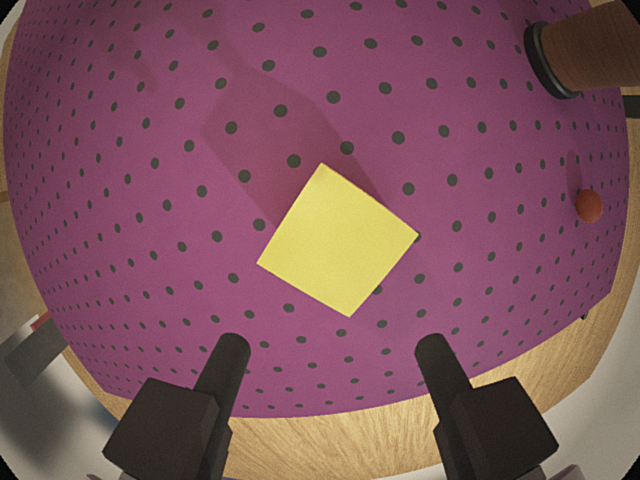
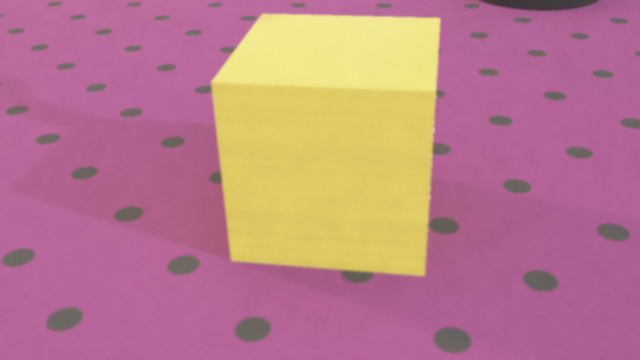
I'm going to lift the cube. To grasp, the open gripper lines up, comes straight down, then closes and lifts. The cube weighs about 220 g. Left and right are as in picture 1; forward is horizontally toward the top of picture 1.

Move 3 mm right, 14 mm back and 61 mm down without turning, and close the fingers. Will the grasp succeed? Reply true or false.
false
